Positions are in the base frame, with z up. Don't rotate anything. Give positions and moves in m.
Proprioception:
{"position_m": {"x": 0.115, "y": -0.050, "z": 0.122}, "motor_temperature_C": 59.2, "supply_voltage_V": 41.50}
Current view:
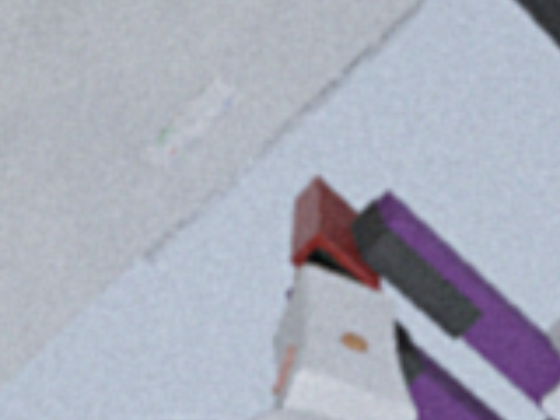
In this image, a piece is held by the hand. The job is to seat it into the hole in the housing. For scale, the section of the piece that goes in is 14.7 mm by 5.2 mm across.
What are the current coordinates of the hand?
{"x": 0.115, "y": -0.050, "z": 0.122}
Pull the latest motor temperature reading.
59.2 C
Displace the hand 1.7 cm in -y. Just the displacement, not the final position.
{"x": 0.000, "y": -0.017, "z": 0.000}
